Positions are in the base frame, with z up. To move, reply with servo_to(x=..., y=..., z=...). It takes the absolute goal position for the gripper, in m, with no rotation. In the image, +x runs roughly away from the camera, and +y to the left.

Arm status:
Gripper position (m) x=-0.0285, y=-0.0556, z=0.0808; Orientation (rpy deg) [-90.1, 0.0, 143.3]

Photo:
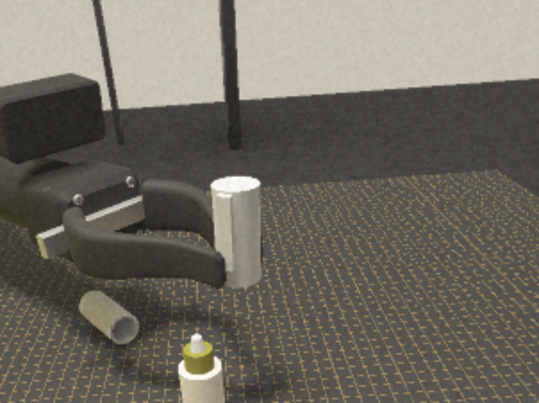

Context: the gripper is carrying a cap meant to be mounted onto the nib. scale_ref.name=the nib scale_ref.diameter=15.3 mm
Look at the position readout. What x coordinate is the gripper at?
-0.0285
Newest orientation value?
[-90.1, 0.0, 143.3]
